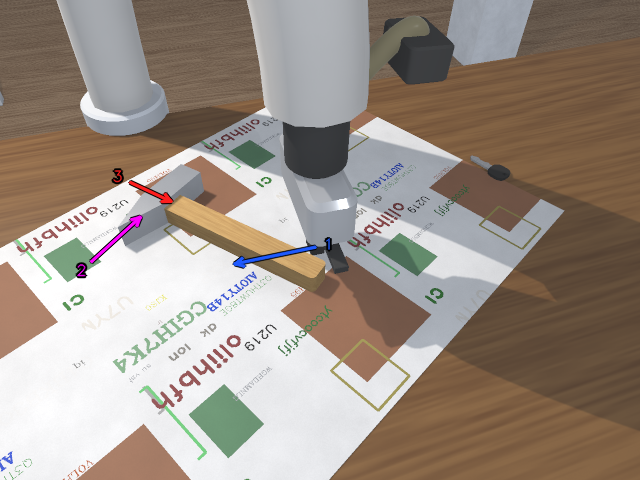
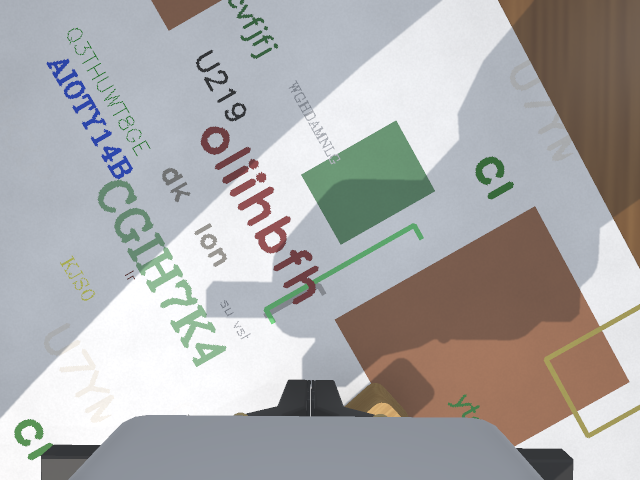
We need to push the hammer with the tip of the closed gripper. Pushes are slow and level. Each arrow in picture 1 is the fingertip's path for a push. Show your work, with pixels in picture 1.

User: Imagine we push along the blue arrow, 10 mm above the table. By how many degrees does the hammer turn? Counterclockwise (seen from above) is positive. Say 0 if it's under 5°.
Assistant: Center of mass: (173, 203)
Path: (315, 247) to (235, 263)
Looking along the push, its line passes 83 mm left of the center of mass.
Pushing on the left turns it clockwise.
Answer: -24
